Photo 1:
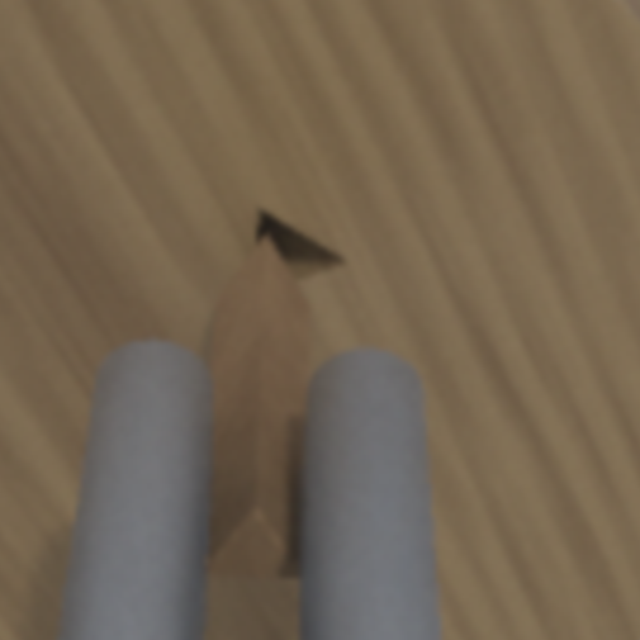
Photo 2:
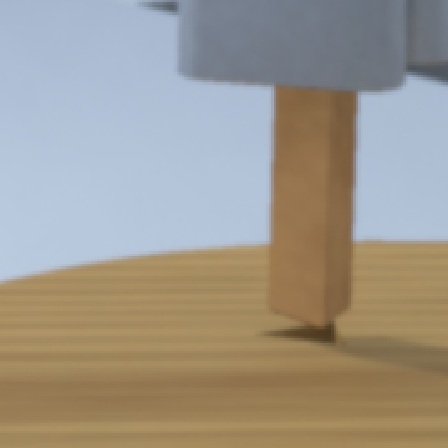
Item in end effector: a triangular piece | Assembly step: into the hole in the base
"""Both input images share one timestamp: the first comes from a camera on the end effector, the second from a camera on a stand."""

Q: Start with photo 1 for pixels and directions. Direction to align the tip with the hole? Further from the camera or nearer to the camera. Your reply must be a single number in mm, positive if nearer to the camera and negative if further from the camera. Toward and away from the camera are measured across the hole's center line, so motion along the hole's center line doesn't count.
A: 0.7
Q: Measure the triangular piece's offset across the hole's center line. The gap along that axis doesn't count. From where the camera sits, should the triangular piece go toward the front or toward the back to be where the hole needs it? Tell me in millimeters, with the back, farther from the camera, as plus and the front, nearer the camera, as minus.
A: -0.7 mm
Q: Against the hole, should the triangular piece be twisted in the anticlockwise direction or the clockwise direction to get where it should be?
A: anticlockwise
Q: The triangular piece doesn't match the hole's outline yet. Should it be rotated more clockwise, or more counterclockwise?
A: It should be rotated more counterclockwise.
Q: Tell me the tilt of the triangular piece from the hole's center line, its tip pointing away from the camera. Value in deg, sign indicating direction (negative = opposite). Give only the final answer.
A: -1
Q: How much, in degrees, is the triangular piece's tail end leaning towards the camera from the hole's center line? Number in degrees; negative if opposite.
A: -1
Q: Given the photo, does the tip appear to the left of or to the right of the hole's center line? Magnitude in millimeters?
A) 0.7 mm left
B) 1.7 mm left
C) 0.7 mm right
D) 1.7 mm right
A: B
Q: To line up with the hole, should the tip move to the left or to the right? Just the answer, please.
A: Right
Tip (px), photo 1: (264, 277)
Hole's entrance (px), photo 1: (286, 256)
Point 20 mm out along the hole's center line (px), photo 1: (284, 413)
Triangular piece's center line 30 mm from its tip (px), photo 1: (254, 537)
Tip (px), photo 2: (313, 317)
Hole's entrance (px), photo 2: (311, 333)
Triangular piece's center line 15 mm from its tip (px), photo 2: (319, 147)
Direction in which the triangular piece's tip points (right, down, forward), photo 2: [-0.02, 0.99, 0.16]
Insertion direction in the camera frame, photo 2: [-0.01, 0.99, 0.15]
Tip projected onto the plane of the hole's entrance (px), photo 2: (313, 339)
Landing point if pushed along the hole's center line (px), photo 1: (264, 263)
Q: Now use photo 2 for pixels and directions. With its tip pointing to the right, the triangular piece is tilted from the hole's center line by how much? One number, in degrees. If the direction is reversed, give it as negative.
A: -1
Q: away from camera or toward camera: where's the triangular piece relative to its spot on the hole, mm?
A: toward camera, 1.8 mm
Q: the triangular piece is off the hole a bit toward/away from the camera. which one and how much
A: toward, 1.8 mm
